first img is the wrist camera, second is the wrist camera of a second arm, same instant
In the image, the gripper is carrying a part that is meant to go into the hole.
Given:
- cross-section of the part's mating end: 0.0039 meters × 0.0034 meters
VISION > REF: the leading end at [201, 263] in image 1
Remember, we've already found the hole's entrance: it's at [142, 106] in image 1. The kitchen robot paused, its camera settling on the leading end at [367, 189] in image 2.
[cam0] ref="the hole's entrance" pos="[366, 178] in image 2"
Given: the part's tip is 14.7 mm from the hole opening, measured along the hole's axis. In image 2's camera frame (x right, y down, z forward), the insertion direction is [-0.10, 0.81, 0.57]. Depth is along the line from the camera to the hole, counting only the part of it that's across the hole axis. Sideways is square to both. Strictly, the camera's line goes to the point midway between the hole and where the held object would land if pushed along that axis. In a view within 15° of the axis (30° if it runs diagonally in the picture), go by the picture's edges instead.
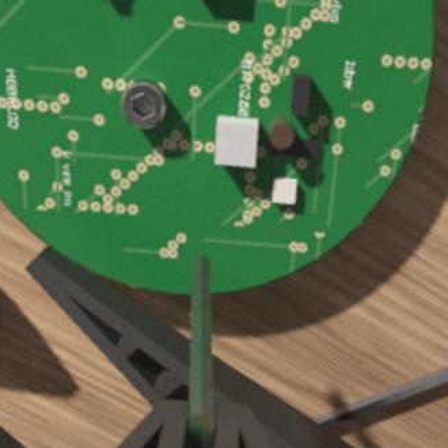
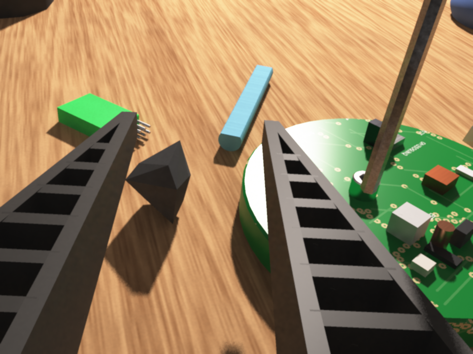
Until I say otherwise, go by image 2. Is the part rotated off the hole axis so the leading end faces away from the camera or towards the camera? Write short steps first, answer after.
If it were straight, the part would be seen about 57° from end-on
It's seen about 53° from end-on
Its tail end leans 57 - 53 = 4° towards the camera, so its leading end points away from the camera
Final answer: away
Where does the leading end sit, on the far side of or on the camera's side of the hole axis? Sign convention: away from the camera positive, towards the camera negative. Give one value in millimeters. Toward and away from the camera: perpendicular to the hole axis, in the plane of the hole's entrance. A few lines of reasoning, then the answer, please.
Leading end at [367, 189], hole at [366, 178]
Gap along the axis ≈ 14.7 mm
Pushed straight in, it lands at [353, 235]
Its miss has a component of 58.7 px towards the camera
Scale that way ≈ 2.1 px/mm
Offset = 58.7 / 2.1 = 28.0 mm
Final answer: -28.0
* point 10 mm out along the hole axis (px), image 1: [137, 116]
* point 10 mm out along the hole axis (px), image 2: [375, 149]
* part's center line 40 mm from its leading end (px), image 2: [424, 29]
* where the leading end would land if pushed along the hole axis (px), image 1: [204, 241]
